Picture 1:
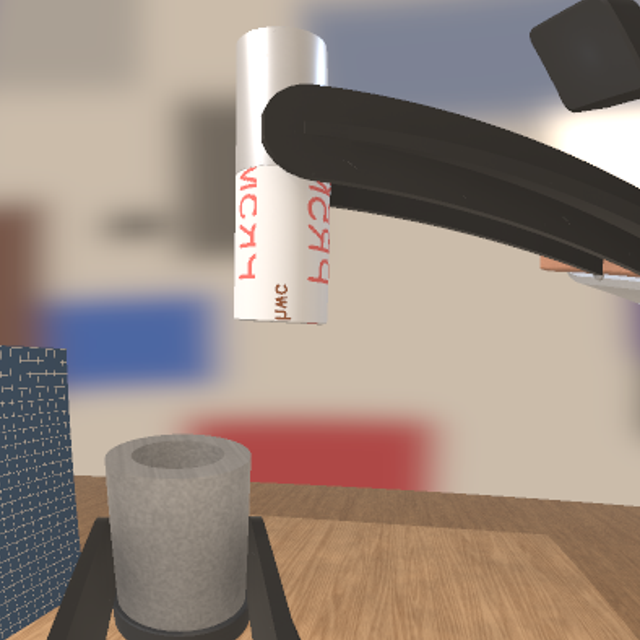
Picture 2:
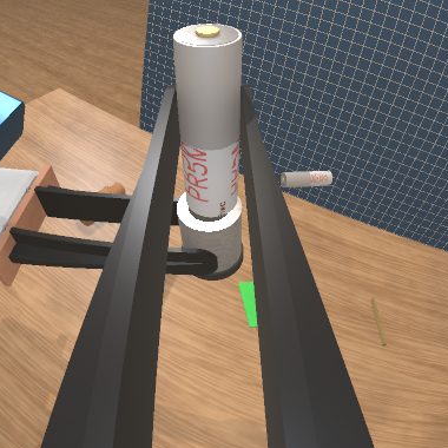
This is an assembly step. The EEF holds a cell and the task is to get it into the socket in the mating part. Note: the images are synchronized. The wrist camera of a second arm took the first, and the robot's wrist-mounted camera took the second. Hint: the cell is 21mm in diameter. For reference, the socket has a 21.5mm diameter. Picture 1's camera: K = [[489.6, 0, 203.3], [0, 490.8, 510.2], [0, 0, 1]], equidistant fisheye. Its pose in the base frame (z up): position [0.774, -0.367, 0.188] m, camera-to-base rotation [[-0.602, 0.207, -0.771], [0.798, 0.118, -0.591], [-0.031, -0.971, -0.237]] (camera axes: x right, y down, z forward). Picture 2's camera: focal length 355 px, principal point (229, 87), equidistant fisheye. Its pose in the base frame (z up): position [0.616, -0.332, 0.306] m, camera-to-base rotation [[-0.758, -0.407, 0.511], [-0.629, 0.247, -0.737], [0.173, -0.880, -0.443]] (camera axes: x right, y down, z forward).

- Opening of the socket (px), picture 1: (177, 453)
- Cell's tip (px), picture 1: (280, 321)
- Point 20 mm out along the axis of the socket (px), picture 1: (176, 366)
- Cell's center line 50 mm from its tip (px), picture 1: (282, 115)
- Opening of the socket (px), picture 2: (209, 206)
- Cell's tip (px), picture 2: (211, 198)
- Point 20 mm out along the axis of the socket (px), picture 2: (207, 178)
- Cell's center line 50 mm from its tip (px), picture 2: (208, 91)
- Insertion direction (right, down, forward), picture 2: [0.01, 0.88, 0.47]
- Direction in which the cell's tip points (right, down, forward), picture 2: [-0.01, 0.88, 0.48]
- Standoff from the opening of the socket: 30 mm
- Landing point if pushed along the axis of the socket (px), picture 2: (214, 242)
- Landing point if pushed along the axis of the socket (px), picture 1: (275, 447)
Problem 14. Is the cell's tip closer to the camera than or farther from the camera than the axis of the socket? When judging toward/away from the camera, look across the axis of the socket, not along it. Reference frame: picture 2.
Closer
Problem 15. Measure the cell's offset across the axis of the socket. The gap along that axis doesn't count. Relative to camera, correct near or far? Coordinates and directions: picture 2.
Far
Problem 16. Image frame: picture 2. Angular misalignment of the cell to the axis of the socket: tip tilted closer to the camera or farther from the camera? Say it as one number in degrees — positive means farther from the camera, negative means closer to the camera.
+1
